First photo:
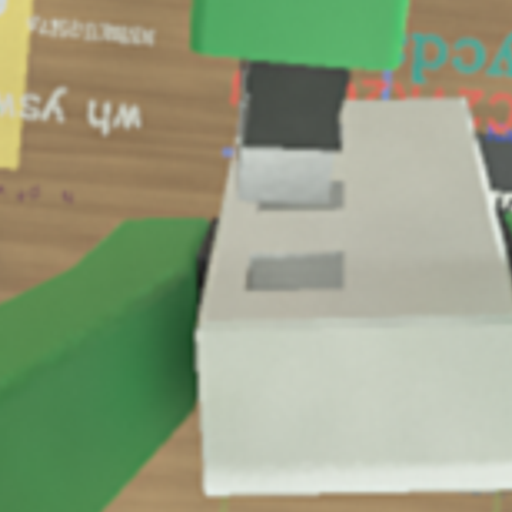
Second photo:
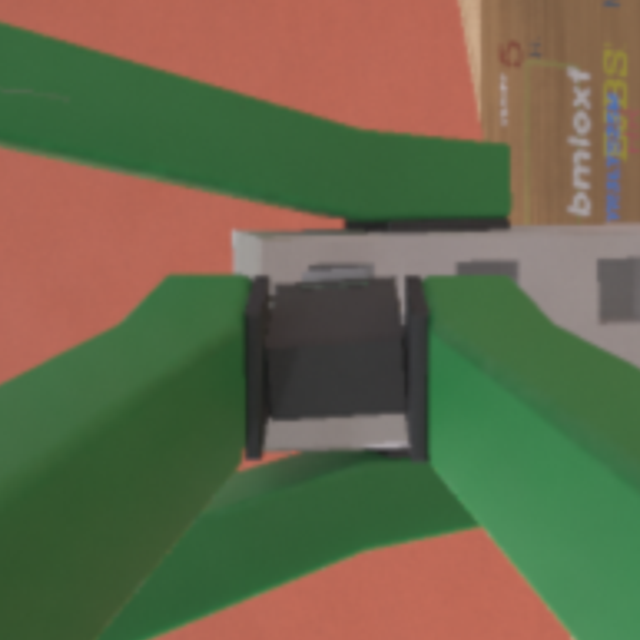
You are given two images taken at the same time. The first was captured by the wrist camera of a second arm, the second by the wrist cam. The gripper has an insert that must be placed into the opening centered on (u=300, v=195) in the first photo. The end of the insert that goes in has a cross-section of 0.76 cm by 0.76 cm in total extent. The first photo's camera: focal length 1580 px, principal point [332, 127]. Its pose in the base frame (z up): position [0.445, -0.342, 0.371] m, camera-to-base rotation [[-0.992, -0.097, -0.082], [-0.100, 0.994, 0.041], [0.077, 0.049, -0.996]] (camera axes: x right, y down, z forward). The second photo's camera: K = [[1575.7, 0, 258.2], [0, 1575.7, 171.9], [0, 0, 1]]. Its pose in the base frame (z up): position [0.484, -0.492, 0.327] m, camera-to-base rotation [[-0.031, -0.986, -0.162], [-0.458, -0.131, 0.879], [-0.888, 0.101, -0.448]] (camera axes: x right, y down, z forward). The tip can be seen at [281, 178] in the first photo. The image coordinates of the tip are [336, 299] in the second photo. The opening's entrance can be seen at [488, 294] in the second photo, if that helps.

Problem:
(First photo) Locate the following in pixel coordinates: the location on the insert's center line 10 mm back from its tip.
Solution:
[290, 78]

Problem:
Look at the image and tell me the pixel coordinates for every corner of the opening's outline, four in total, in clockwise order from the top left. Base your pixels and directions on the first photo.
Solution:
[260, 182], [343, 180], [343, 209], [256, 211]

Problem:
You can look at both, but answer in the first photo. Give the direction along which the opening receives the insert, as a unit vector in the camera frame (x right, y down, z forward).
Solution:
[0.03, 0.95, 0.30]

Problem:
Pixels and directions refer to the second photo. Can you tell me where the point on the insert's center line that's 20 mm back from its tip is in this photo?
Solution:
[336, 339]

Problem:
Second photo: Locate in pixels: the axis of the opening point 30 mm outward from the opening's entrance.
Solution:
[583, 317]

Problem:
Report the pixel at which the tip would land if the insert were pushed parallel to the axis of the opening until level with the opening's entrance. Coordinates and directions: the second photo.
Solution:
[316, 292]

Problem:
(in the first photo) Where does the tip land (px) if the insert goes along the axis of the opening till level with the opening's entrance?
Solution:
[285, 286]

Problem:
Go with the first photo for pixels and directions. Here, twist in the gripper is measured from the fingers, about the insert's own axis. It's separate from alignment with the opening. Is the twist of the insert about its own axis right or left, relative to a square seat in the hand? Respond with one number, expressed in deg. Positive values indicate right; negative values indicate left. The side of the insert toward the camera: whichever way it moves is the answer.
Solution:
4

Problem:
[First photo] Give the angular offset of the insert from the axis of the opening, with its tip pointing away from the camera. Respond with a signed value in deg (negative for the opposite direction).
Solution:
15

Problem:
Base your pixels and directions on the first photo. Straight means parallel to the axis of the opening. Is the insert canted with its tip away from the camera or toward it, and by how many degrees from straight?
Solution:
Tip away from the camera, 15°

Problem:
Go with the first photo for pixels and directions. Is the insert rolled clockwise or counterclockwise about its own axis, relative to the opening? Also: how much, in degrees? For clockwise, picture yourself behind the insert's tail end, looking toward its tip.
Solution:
5° counterclockwise

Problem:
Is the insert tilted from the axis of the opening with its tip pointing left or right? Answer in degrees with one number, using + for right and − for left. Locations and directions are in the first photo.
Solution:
-6

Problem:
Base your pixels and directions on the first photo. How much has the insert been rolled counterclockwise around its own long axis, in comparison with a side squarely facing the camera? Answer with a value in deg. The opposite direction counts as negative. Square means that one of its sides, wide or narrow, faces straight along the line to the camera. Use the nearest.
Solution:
5

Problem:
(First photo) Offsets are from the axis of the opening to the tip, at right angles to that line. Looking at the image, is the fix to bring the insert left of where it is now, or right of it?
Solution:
The fix is to bring it right.

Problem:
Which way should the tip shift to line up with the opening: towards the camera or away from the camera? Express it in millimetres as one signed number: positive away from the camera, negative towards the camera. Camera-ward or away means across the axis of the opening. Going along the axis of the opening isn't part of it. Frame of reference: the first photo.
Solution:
23

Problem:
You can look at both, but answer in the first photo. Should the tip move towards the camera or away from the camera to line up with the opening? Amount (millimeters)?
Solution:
23 mm away

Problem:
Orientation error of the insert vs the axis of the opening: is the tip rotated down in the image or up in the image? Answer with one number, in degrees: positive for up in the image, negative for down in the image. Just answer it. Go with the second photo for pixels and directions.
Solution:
11

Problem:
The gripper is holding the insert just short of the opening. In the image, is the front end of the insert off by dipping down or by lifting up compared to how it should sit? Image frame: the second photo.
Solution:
up
